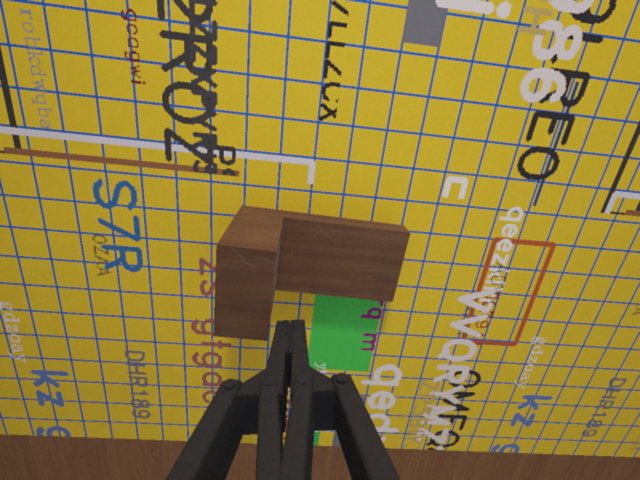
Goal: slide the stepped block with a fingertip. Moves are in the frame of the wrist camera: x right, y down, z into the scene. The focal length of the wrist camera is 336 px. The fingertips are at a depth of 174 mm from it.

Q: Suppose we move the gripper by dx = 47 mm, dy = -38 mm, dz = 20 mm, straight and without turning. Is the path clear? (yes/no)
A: yes
